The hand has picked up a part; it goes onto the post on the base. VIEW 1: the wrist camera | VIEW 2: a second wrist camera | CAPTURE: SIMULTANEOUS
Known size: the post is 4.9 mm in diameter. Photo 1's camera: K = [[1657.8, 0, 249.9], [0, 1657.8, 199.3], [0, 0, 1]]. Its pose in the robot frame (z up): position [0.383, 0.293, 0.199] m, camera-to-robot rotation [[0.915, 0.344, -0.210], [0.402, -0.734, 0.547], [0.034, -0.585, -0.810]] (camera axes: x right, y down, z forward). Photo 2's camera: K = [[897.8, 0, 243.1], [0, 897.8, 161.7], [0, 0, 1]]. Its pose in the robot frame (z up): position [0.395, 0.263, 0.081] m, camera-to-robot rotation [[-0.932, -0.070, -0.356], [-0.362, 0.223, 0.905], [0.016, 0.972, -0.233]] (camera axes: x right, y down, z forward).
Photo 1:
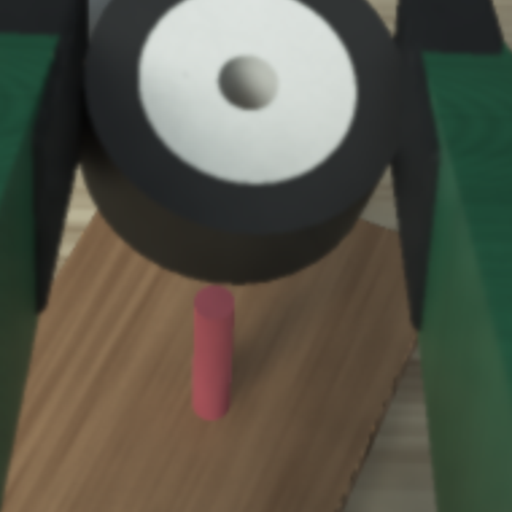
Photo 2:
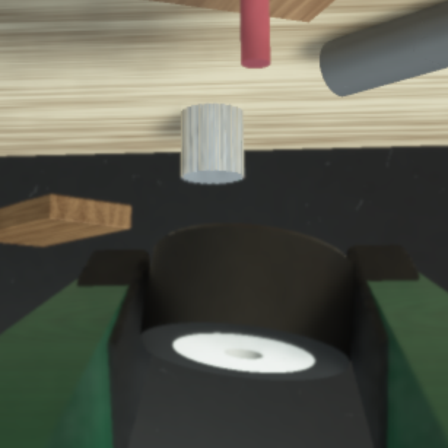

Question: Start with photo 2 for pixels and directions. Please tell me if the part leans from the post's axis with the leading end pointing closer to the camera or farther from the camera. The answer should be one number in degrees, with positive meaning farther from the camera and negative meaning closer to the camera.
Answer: 13
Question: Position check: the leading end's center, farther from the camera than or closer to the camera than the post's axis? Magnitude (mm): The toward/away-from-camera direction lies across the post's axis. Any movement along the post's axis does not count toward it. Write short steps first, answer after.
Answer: Photo 2: leading end at [254, 260], post at [255, 63]
Photo 1: leading end at [227, 146], post at [214, 302]
Let g be the gap along the axis, d the offset away from photo 2's camera, and s the offset to the right in photo 2
s ≈ -0.8 mm
In photo 2 it looks 29.9 mm out along the axis: 0.94 g + 0.34 d = 29.9
In photo 1 it looks 16.0 mm out along the axis: 0.53 g + 0.85 d + 0.01 s = 16.0
Solving: g = 32.3 mm, d = -1.3 mm
=> Closer, 1.3 mm
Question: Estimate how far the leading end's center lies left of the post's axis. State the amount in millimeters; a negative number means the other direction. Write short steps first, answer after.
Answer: Leading end at [254, 260], post at [255, 63]
Gap along the axis ≈ 32.2 mm
Pushed straight on, it lands at [250, 61]
Its miss has a component of 5.1 px left
Scale that way ≈ 6.17 px/mm
Offset = 5.1 / 6.17 = 0.8 mm
=> 0.8
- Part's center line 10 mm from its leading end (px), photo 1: [241, 103]
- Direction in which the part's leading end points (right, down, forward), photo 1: [-0.15, 0.39, 0.91]
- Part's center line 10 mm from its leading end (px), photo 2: [247, 324]
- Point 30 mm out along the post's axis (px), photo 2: [259, 247]
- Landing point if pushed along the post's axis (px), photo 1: [221, 312]
